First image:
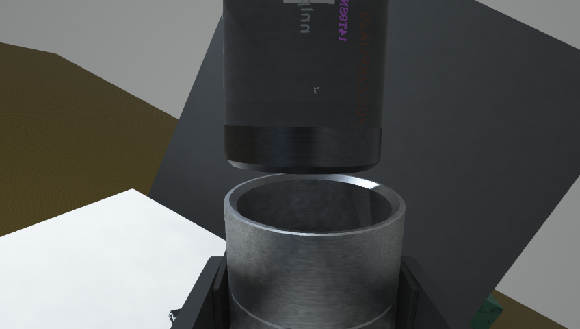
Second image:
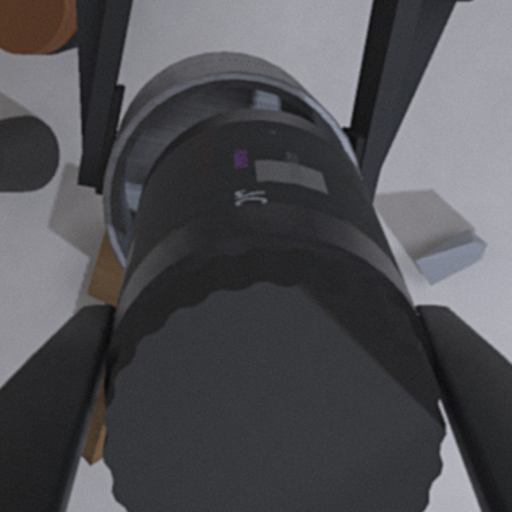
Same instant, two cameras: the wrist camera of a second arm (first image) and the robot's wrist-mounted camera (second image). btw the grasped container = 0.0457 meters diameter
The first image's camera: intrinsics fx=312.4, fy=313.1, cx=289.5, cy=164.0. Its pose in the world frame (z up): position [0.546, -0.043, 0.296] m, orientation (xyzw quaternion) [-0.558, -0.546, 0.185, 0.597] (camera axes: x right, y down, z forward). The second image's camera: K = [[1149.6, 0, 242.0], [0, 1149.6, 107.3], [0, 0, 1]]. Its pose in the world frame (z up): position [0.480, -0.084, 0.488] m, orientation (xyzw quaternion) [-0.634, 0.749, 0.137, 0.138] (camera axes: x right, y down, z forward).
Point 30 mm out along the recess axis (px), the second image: (242, 236)
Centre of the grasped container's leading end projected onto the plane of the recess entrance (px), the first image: (301, 193)
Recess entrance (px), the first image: (313, 194)
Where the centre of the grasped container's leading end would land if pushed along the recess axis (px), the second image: (250, 207)
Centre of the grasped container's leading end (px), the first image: (301, 163)
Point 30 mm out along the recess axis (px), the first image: (314, 94)
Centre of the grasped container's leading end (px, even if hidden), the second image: (253, 217)
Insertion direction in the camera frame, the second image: [-0.06, -0.13, 0.99]

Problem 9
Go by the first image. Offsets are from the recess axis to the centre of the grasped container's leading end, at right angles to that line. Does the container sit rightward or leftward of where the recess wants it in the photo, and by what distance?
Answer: Leftward, 3.6 mm

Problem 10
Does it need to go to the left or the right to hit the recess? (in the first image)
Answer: right
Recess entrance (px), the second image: (233, 201)
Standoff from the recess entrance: 9.7 mm

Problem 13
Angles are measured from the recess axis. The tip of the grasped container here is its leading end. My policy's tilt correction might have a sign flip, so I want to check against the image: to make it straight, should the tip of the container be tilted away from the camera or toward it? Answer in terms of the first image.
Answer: The tip should be tilted away from the camera.

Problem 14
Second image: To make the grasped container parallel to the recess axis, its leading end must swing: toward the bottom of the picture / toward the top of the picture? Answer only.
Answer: Down
